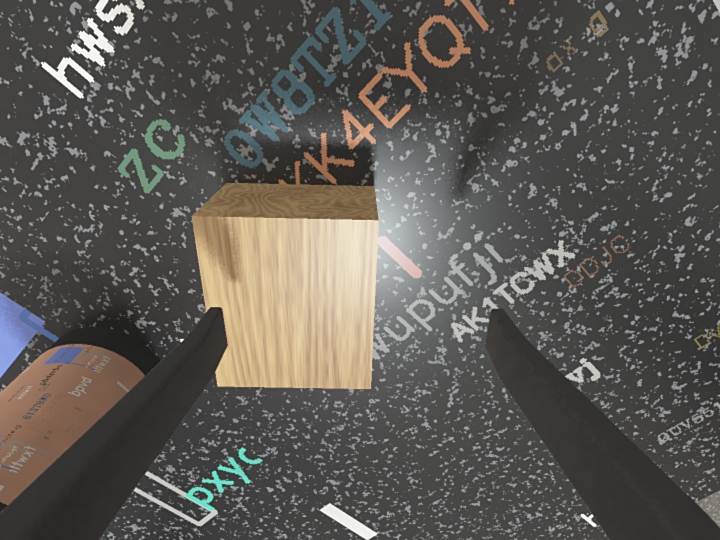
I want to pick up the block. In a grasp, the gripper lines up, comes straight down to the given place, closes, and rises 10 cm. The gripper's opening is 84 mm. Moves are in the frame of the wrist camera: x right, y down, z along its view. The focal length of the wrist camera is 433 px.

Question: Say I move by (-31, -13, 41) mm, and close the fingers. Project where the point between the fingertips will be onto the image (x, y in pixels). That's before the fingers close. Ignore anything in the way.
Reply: (282, 283)

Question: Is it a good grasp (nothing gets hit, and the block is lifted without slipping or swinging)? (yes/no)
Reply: yes

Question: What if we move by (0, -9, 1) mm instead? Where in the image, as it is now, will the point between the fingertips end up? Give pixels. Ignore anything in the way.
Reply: (356, 300)

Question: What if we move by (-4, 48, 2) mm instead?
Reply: (343, 474)

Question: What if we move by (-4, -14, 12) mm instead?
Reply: (346, 282)

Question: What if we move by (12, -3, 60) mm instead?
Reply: (384, 303)
